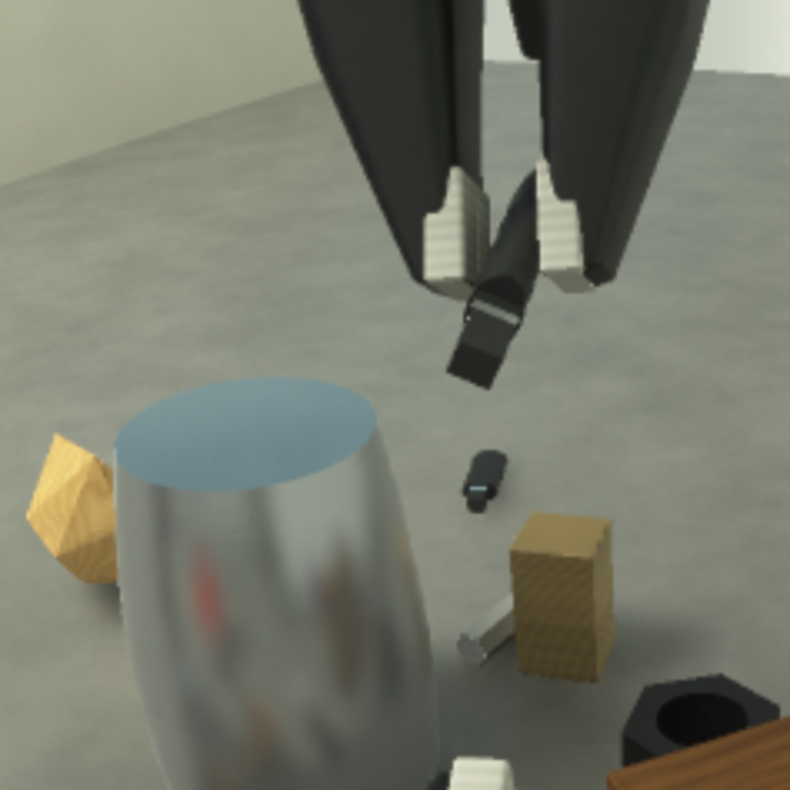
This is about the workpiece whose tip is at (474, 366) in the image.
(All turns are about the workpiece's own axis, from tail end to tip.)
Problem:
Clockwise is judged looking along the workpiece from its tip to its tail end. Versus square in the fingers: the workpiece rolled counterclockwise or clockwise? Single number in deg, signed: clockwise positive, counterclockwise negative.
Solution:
30
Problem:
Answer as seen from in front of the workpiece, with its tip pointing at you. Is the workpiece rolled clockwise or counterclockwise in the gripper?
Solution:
clockwise
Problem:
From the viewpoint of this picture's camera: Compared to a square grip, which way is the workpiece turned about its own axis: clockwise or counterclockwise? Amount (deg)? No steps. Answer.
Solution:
30° clockwise
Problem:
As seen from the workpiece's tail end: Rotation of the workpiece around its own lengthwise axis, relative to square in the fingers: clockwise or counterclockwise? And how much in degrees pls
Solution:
30° counterclockwise
